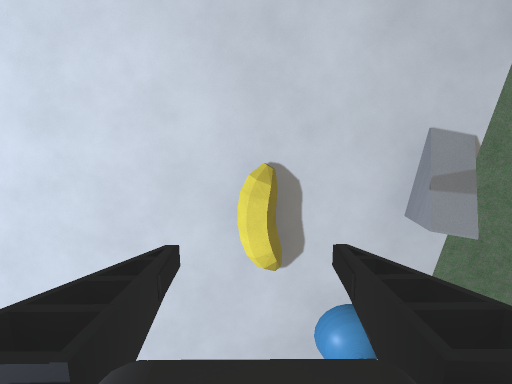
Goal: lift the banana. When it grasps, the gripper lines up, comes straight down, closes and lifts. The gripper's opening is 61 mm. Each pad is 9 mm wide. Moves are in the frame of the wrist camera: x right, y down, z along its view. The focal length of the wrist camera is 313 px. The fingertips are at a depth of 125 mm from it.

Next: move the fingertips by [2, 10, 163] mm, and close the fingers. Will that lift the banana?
Yes

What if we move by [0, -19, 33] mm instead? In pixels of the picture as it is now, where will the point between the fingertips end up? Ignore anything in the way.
[256, 204]

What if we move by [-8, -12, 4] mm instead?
[235, 223]

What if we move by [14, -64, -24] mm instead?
[298, 72]

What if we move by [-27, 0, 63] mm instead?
[210, 234]

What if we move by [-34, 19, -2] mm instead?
[168, 305]

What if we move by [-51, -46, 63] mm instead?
[171, 157]

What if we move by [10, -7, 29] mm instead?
[276, 228]

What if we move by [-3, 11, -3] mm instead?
[248, 284]
